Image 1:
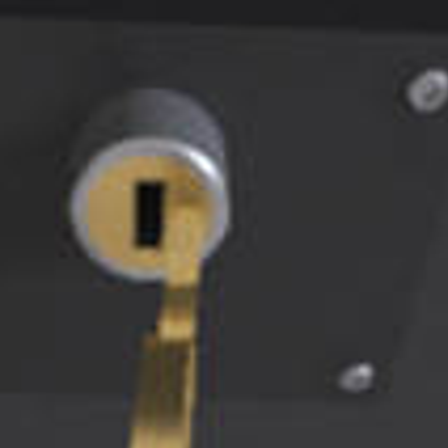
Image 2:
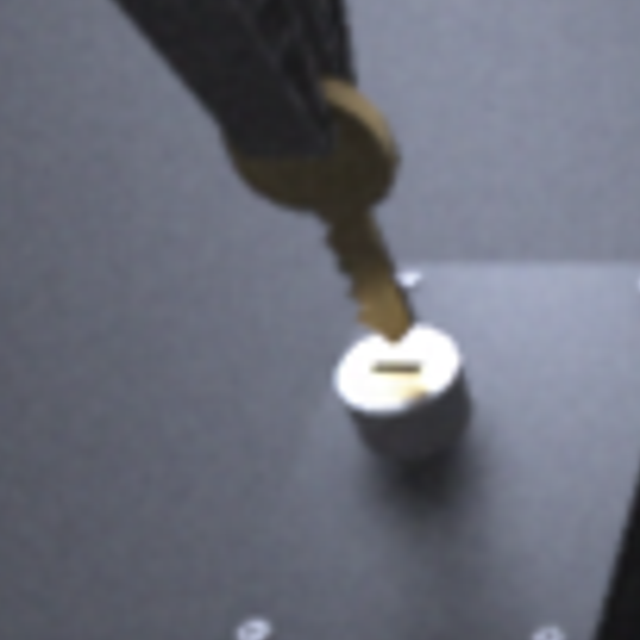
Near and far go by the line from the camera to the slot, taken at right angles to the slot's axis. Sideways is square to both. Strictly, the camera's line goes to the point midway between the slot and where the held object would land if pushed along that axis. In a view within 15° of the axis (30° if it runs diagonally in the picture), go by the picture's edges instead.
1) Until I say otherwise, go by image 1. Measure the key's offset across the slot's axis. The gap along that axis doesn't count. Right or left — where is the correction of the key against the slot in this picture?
Left
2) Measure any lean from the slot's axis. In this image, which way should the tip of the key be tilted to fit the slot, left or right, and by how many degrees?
Left, 4.4 degrees
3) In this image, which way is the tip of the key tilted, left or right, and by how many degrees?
Right, 4.4 degrees
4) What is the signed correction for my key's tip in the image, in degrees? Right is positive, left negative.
-4.4°
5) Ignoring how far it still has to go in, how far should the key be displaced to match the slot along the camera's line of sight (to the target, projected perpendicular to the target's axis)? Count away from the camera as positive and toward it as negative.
+1 mm
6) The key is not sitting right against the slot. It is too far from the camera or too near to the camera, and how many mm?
Too near to the camera, by 1 mm.
